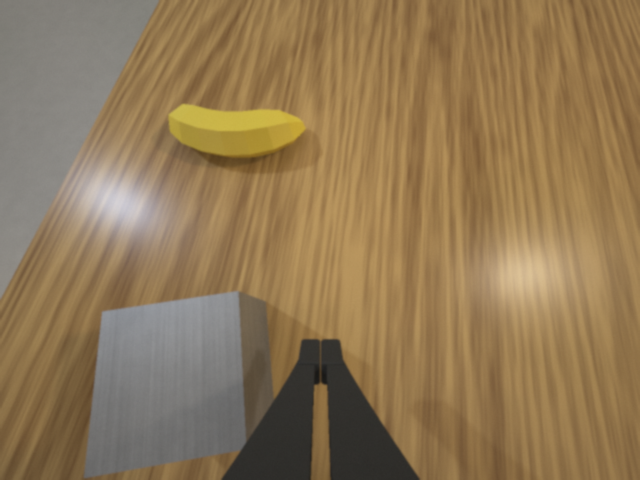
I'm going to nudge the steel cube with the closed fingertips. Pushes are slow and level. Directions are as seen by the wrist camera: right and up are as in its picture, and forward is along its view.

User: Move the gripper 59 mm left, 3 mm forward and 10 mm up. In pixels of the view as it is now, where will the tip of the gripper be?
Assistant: (196, 324)

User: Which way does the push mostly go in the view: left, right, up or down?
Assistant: left

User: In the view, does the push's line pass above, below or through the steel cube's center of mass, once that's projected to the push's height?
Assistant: Above it

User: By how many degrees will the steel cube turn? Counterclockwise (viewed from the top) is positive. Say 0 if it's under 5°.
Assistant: 27
